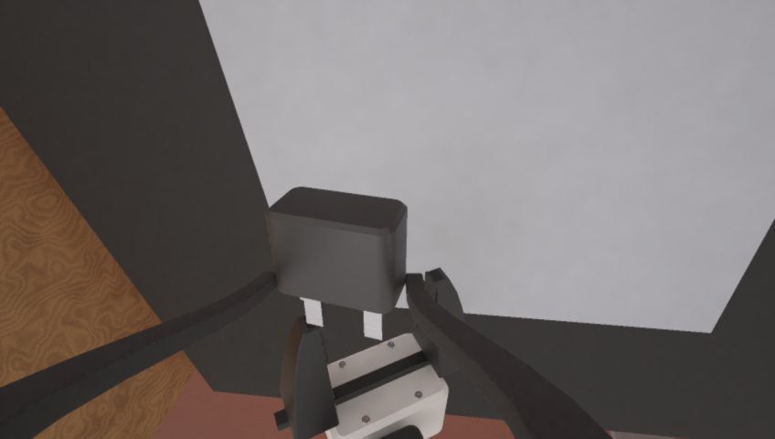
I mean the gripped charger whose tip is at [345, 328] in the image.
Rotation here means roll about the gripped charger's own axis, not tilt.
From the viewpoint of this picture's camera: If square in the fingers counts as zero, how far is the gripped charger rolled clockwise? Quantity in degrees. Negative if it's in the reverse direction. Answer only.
16
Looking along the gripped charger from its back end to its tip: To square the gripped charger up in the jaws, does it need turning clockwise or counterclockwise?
Counterclockwise
